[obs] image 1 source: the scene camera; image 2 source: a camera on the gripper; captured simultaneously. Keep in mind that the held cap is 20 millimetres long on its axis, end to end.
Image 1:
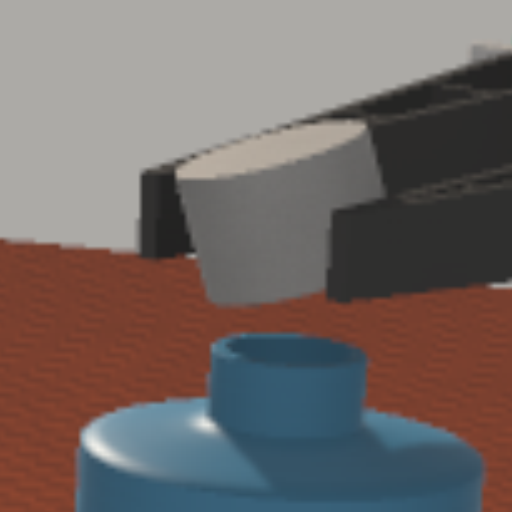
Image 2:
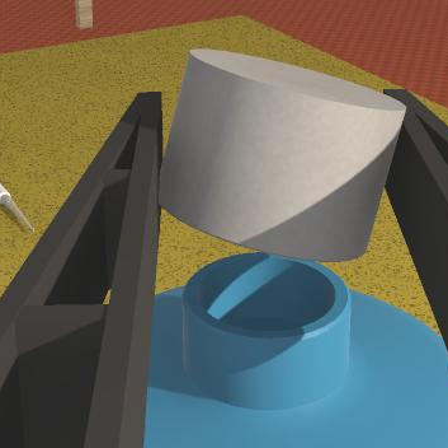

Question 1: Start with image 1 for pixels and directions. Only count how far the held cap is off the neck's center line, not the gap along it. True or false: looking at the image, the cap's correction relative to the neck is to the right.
False
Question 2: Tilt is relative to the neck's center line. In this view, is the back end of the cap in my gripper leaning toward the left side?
Yes
